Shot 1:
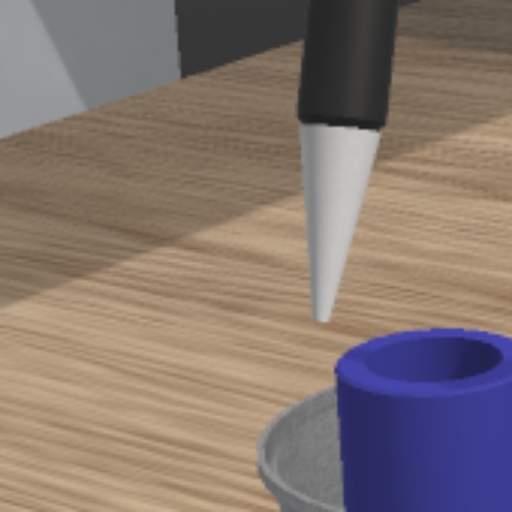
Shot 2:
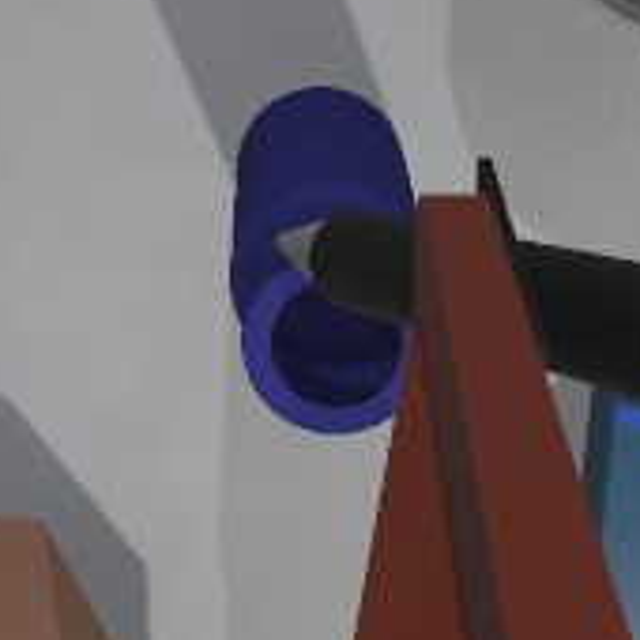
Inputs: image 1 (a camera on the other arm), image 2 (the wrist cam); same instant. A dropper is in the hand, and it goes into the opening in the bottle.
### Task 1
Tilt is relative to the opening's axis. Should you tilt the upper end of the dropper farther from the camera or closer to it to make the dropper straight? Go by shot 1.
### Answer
closer
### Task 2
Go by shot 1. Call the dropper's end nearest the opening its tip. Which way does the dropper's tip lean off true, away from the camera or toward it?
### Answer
Toward
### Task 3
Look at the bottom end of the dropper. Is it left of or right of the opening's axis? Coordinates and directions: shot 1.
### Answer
Left
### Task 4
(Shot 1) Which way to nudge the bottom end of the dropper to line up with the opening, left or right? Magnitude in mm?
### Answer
10.9 mm right
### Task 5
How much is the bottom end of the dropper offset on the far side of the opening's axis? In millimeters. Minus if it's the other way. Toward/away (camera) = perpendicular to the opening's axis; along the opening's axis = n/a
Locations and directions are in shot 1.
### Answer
6.3
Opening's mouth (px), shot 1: (433, 359)
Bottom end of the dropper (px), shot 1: (320, 321)
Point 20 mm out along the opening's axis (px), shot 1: (422, 164)
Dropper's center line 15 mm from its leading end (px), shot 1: (335, 174)
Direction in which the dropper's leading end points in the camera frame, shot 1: [-0.10, 0.99, 0.01]
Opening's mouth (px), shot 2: (336, 344)
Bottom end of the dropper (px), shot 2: (284, 241)
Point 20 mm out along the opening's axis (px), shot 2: (342, 409)
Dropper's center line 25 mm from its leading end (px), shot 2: (373, 263)
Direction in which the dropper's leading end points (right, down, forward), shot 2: [-0.32, 0.07, 0.95]
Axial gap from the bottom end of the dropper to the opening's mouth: 2.5 mm
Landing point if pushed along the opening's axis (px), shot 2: (284, 234)
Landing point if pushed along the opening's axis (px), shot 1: (322, 345)
